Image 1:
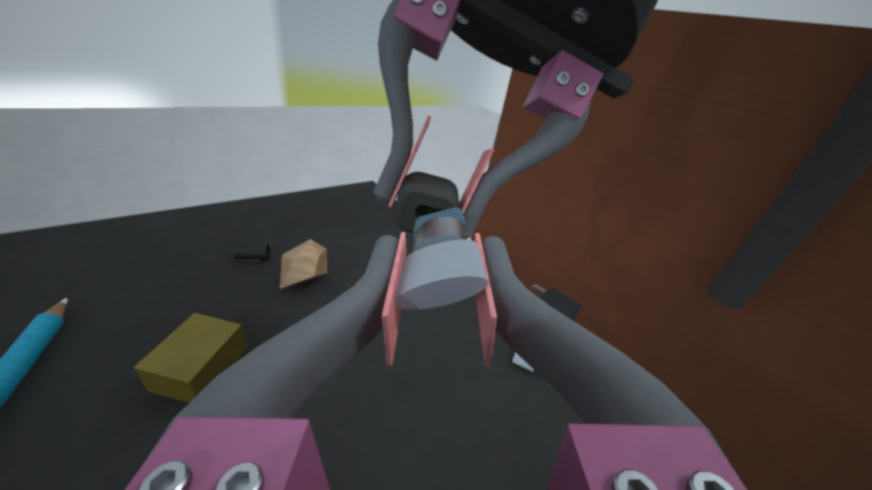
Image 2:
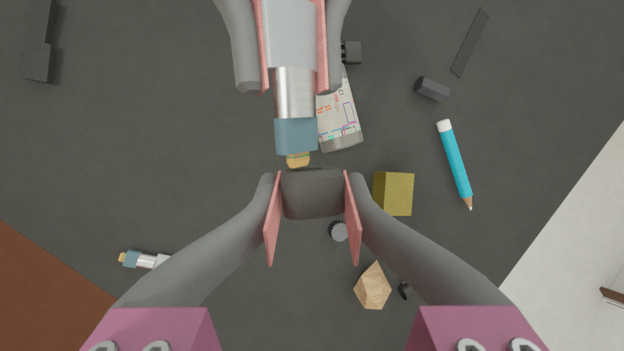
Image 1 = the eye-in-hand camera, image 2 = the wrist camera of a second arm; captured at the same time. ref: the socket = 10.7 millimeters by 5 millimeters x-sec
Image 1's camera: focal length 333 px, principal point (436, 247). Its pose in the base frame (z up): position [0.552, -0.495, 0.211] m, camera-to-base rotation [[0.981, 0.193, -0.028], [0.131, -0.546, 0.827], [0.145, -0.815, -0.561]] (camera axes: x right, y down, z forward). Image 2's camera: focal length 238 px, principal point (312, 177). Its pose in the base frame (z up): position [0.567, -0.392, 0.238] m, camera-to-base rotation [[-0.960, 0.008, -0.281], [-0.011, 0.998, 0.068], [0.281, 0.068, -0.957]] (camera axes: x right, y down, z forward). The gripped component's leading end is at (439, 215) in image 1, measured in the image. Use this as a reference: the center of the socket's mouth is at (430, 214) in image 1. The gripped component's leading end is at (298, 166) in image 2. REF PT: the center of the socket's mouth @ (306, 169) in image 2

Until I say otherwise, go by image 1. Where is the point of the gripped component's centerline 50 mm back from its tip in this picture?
(440, 288)
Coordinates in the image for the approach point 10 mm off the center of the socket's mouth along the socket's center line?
(429, 226)
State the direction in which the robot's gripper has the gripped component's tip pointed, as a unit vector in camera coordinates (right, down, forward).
[0.00, -0.40, 0.92]
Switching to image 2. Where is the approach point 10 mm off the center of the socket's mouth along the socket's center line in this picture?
(304, 142)
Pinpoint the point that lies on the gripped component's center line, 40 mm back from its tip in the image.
(292, 43)
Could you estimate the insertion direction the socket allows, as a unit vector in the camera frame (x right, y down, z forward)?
[0.07, 0.98, 0.17]
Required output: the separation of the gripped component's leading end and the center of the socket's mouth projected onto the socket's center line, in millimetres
1.6 mm
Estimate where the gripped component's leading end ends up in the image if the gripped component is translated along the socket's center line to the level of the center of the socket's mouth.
(299, 170)
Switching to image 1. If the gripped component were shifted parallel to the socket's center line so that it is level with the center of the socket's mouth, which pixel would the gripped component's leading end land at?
(439, 214)
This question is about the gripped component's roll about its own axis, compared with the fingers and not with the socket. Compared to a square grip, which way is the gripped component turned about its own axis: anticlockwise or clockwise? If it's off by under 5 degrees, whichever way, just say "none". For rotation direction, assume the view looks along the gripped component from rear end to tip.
anticlockwise
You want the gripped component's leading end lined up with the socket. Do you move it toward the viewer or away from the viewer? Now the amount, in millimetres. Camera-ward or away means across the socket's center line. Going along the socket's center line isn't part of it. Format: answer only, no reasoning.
away, 0.3 mm
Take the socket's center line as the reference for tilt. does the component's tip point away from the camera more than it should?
yes
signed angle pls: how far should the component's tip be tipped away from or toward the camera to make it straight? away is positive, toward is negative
-6.0°
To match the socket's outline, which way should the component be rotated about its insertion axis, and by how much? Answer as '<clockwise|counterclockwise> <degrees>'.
clockwise 30.9
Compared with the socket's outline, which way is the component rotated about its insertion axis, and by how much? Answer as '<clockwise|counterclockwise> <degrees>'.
counterclockwise 30.9
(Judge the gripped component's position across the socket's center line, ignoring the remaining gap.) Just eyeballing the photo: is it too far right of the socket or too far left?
It's too far right.
